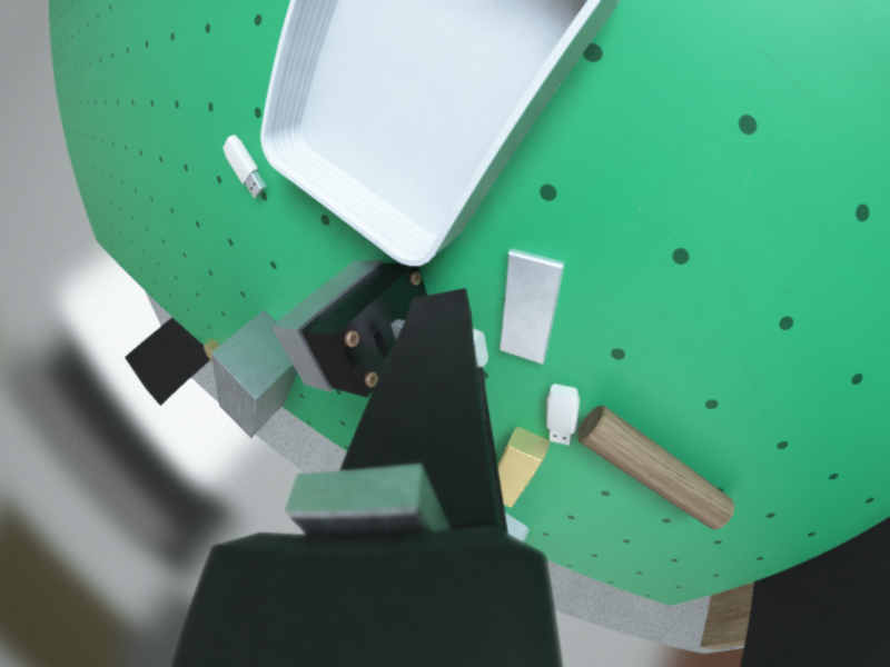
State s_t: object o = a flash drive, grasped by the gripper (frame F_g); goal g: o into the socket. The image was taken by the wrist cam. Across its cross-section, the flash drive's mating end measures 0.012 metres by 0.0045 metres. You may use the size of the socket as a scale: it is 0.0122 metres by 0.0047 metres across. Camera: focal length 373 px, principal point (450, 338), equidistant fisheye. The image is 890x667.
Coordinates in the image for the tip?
(397, 334)
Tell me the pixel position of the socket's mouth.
(381, 344)
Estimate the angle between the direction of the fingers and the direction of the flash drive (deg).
56.3°
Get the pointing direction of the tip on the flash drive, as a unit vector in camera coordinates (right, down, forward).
[-0.81, -0.14, 0.56]
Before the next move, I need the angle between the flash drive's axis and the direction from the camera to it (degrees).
47.6°
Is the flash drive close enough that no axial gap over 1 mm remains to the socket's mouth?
No
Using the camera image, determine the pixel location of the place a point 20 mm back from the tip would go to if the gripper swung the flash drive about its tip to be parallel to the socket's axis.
(438, 338)
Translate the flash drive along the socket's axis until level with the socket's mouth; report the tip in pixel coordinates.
(386, 332)
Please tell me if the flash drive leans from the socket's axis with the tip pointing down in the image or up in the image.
Up
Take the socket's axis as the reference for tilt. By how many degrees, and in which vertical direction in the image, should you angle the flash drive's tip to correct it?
3.1° down
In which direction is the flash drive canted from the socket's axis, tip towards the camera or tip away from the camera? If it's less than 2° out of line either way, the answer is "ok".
Away
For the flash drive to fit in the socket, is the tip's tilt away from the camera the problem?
Yes
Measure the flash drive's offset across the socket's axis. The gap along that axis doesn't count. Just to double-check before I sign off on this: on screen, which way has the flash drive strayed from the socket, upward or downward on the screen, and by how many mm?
Upward, 5 mm
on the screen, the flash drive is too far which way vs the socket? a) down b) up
b
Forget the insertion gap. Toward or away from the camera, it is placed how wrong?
Too far away from the camera
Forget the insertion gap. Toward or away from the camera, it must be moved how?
Toward the camera
